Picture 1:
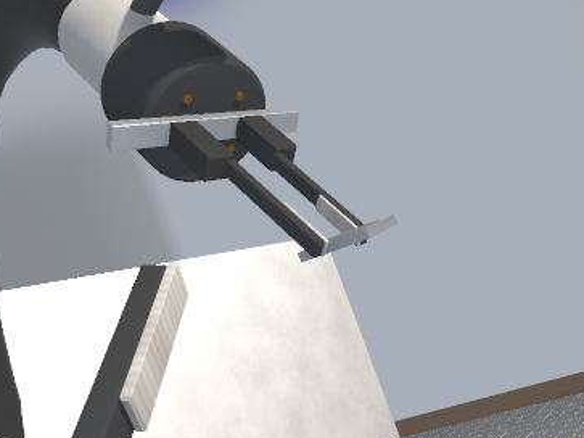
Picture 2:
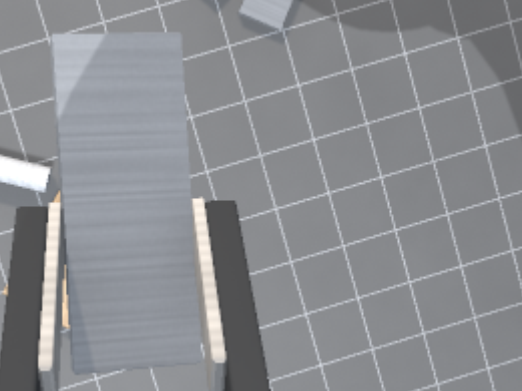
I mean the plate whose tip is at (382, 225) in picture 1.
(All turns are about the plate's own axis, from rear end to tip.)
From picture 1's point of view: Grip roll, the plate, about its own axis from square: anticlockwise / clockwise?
Anticlockwise
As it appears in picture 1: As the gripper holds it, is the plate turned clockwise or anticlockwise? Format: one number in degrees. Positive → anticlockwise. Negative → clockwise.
+9
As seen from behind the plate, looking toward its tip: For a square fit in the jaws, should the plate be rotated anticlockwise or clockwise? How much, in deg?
9° anticlockwise
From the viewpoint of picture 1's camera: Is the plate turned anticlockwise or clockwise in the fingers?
Anticlockwise
